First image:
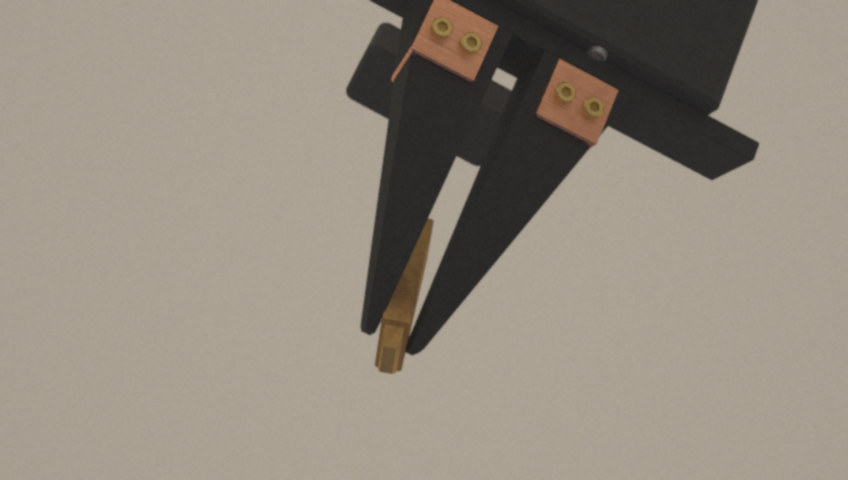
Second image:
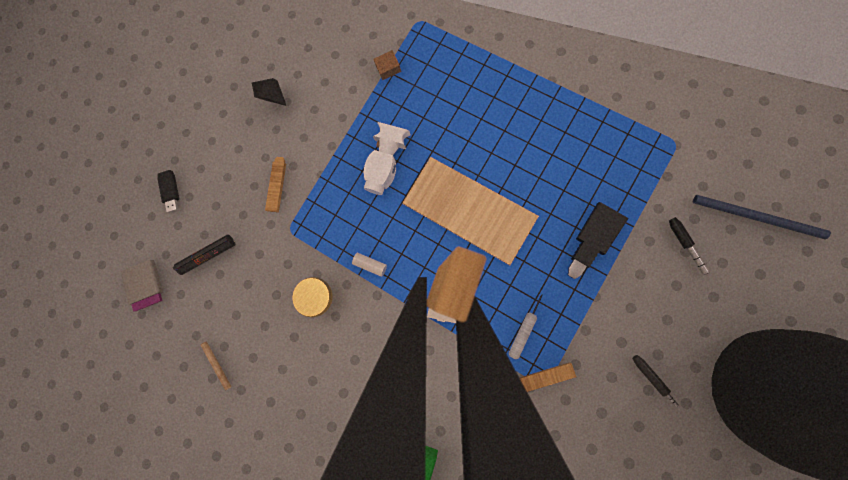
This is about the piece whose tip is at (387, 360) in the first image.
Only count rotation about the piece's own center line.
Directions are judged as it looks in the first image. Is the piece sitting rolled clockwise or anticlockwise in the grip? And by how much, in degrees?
Anticlockwise, 19°
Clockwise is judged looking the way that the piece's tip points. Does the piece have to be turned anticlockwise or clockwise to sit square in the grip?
Anticlockwise
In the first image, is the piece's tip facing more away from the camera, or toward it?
Toward
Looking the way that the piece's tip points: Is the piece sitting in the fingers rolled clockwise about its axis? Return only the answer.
Yes
